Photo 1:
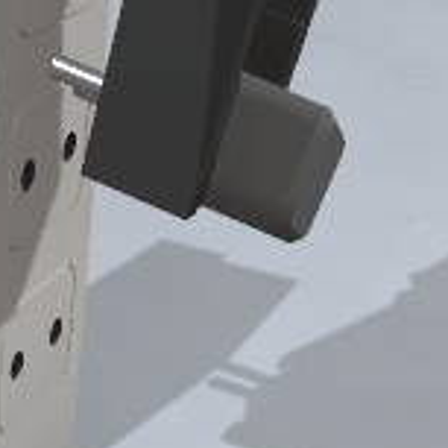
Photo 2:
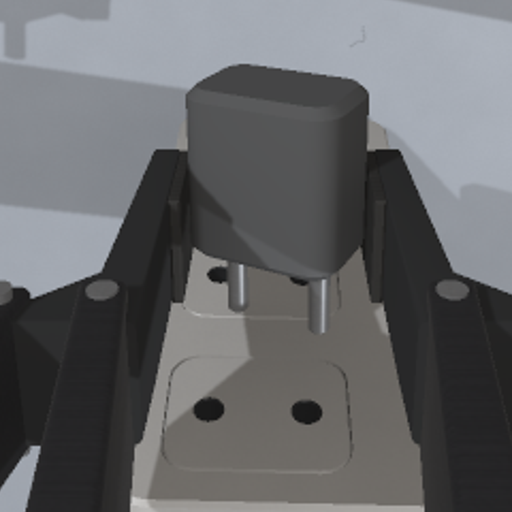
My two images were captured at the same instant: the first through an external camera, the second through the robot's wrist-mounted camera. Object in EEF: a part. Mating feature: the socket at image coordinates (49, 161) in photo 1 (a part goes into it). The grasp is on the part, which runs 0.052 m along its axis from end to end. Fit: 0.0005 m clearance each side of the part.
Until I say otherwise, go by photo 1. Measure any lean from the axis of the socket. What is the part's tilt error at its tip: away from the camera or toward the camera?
The tip is off by 5° toward the camera.
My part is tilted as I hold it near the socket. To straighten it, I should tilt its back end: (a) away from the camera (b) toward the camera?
b
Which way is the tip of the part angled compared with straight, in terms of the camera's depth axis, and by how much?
Toward the camera, 5°
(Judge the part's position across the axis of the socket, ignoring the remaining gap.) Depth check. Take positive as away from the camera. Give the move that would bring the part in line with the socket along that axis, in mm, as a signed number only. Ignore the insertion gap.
+9.7
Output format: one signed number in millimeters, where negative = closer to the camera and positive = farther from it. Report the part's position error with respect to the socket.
-9.7
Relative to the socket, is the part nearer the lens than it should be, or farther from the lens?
Nearer
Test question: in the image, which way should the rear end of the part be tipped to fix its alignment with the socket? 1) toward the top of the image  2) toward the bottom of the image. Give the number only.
1
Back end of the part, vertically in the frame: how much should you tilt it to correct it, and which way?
9°, up
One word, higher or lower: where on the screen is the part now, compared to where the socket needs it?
higher
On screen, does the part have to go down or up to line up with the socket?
Down
